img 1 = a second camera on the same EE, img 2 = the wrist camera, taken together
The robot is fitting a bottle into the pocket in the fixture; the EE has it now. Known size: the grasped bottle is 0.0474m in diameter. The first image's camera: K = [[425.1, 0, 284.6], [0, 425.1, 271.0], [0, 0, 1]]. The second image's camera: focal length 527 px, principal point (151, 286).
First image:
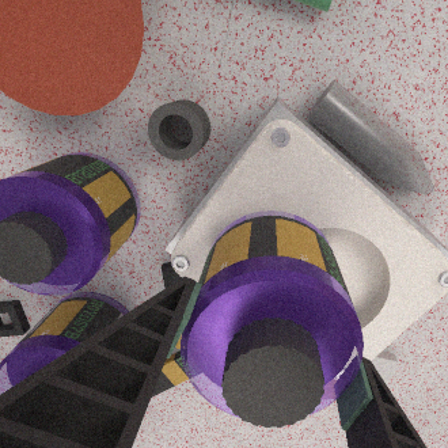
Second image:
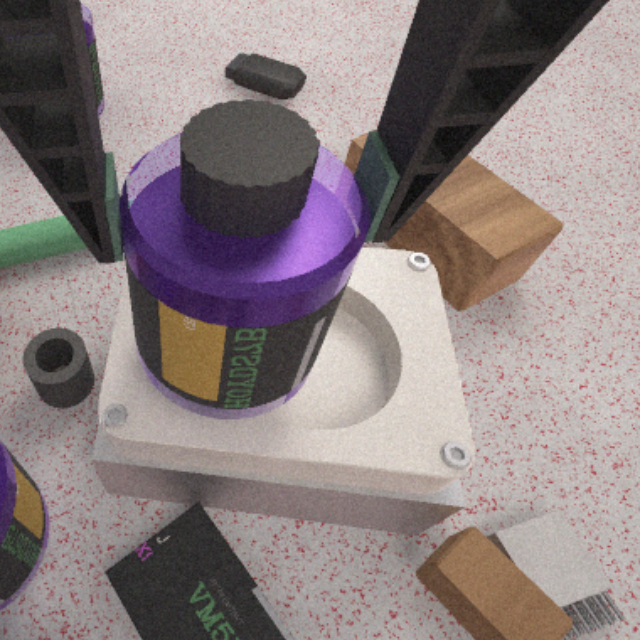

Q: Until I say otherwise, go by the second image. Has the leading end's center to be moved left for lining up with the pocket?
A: no
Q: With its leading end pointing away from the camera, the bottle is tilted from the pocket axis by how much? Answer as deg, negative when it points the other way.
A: -1
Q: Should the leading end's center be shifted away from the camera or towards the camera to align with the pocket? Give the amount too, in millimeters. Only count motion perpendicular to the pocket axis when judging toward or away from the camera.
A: away, 10 mm
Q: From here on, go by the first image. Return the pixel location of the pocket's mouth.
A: (327, 287)
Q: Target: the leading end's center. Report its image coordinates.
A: (271, 271)
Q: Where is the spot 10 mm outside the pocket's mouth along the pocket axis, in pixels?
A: (330, 299)
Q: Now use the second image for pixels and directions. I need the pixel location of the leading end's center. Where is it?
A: (223, 339)
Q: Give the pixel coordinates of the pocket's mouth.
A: (309, 344)
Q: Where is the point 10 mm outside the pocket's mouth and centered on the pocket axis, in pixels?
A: (316, 326)
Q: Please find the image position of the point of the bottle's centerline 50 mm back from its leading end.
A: (240, 204)
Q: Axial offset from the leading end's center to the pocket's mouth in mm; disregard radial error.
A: 8 mm
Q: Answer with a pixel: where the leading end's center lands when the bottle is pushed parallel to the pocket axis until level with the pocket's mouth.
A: (222, 353)
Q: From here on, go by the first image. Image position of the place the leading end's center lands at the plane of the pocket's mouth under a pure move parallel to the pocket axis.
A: (271, 262)
